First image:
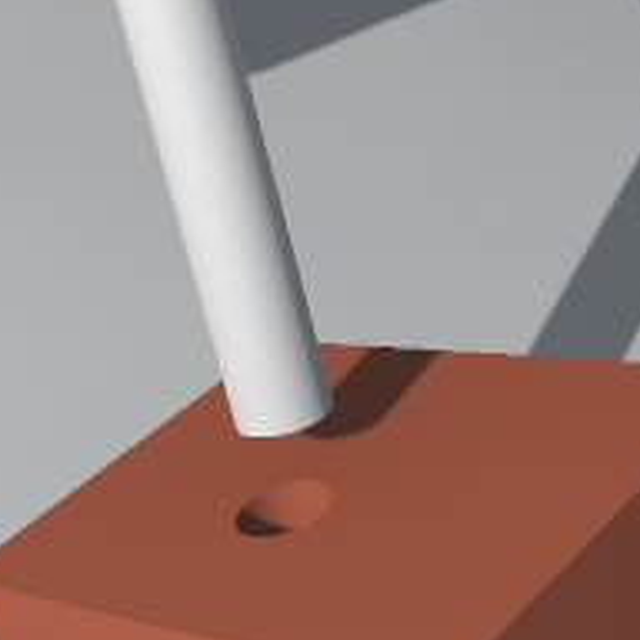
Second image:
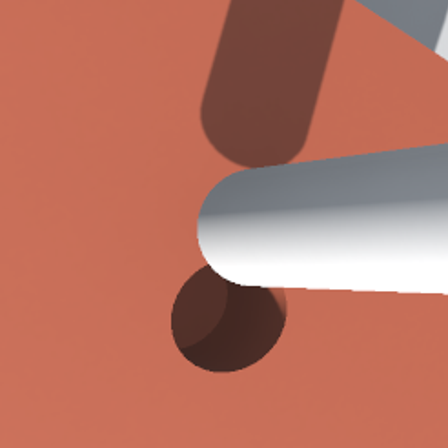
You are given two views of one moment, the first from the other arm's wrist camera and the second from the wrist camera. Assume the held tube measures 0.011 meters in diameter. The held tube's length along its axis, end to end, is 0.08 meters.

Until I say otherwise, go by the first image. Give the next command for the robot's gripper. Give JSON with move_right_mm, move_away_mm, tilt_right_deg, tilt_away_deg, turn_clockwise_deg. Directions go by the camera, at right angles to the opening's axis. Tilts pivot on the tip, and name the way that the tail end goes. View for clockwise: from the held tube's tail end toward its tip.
{"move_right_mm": -3.4, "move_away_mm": -8.4, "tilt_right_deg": -4, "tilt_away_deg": -2, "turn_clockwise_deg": 0}
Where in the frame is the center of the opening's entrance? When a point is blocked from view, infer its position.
(284, 508)
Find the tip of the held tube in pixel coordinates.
(284, 415)
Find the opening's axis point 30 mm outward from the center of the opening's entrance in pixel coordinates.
(192, 257)
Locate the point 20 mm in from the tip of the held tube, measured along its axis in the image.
(238, 245)
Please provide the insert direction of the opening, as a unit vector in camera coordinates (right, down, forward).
[0.32, 0.87, 0.38]
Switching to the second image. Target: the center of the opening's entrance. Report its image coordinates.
(231, 314)
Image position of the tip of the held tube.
(256, 226)
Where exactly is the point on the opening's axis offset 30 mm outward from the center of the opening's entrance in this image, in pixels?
(379, 357)
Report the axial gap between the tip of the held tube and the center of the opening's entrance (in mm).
6.6
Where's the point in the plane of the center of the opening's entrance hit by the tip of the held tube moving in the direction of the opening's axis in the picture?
(229, 223)
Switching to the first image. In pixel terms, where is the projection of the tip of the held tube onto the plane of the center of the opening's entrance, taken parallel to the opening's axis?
(303, 466)
